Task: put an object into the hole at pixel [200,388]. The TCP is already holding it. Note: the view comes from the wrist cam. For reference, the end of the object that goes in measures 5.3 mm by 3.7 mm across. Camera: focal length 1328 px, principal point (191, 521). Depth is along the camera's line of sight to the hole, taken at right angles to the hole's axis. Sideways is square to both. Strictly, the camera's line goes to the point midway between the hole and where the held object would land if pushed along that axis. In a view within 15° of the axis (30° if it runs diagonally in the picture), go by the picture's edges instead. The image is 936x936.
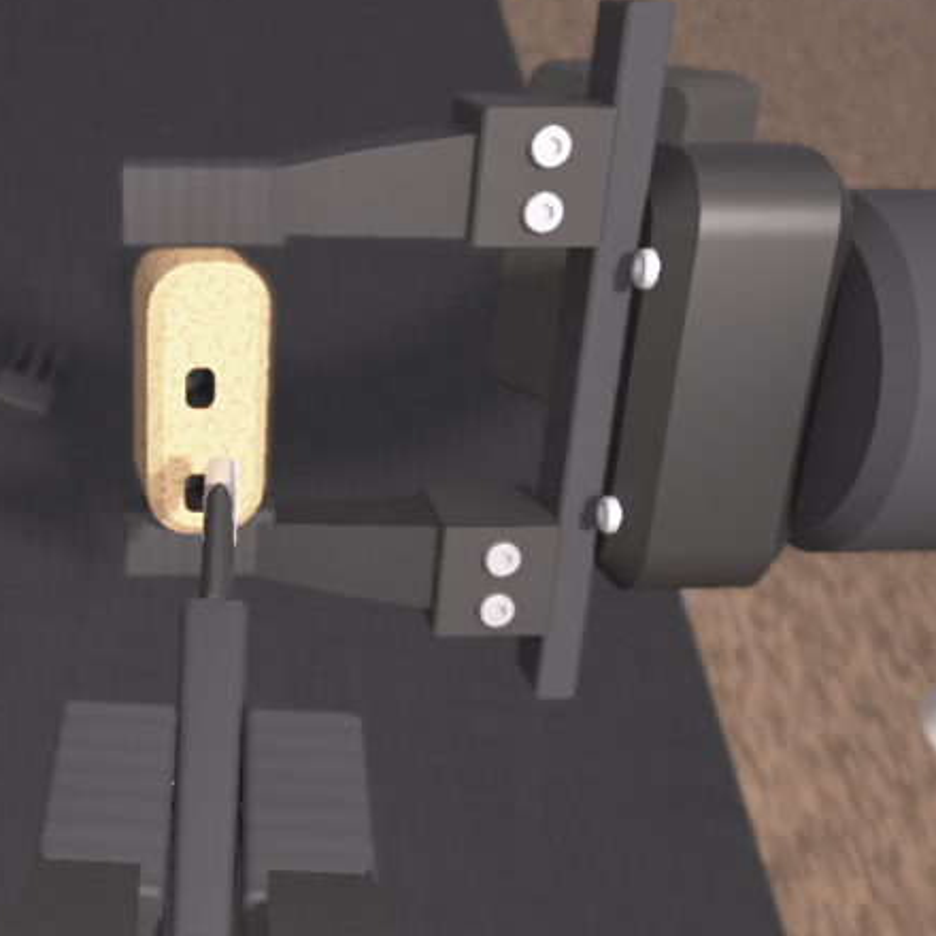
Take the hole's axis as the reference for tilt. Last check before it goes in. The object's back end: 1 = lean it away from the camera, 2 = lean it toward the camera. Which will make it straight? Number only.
2
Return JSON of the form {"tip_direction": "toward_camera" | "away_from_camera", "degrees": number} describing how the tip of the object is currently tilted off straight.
{"tip_direction": "toward_camera", "degrees": 4.0}
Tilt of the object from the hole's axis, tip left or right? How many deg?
15.3 degrees right
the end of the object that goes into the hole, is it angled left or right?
right
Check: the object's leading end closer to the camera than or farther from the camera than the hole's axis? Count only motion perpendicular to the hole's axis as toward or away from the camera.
Farther
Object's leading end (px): (221, 474)
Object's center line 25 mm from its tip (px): (215, 603)
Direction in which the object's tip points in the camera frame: [0.04, -0.56, 0.83]
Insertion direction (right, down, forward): [-0.17, -0.40, 0.90]
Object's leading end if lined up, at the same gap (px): (221, 425)
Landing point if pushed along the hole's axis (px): (200, 433)
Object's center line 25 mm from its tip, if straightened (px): (267, 564)
